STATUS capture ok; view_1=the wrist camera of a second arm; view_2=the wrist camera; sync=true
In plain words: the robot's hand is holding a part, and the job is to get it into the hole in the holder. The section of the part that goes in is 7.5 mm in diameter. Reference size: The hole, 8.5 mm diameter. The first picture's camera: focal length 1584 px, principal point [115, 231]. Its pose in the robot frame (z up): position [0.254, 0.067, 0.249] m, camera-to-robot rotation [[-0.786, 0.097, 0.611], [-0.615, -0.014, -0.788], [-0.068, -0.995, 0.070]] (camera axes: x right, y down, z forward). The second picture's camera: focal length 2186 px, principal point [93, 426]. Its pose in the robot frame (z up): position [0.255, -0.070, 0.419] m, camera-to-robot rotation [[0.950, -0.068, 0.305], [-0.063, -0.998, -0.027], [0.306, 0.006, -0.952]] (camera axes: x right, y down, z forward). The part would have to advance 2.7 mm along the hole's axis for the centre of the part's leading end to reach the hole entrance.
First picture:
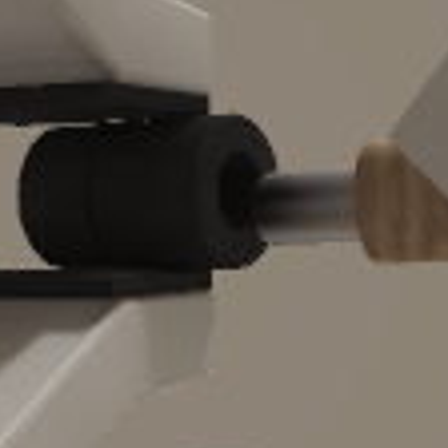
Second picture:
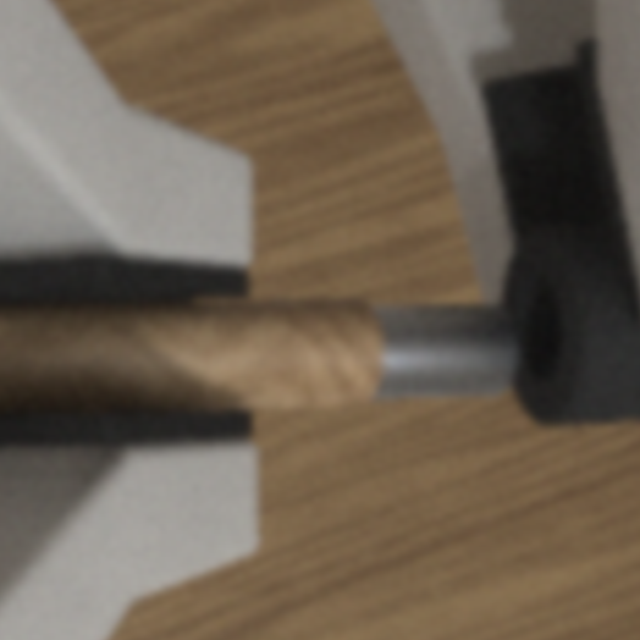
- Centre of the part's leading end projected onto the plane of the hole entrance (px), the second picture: [529, 348]
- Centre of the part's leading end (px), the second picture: [498, 350]
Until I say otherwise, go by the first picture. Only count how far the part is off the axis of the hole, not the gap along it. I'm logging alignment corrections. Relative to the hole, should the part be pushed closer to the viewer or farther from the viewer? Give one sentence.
It should be pushed closer to the viewer.
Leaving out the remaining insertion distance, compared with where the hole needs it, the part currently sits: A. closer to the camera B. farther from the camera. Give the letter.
B
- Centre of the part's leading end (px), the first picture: [271, 209]
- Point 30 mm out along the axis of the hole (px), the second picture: [178, 351]
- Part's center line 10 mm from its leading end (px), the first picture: [354, 203]
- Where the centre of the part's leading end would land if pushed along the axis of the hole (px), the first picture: [249, 210]
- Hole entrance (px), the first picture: [240, 191]
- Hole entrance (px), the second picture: [538, 328]
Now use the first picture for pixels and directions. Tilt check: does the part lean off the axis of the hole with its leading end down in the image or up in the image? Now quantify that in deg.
2° down
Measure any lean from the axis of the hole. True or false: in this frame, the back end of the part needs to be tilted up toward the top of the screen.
False
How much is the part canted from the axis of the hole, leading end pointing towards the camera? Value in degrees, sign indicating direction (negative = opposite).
-2
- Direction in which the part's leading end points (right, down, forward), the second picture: [0.96, -0.02, 0.26]
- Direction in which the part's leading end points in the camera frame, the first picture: [-0.76, 0.05, 0.65]
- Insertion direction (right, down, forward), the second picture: [0.97, -0.07, 0.23]
